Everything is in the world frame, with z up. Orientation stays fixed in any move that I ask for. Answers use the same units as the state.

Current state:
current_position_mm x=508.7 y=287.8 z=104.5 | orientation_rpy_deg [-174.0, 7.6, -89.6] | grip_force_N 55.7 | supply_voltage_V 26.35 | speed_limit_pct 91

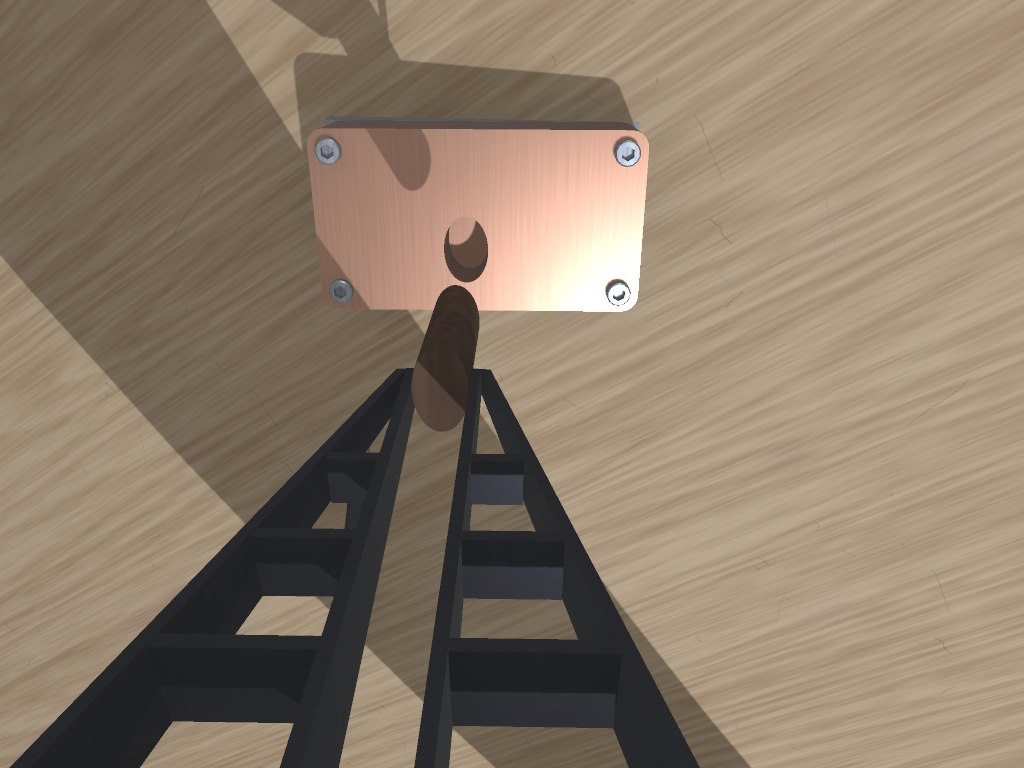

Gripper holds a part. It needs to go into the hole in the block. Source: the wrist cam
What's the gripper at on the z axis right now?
104.5 mm
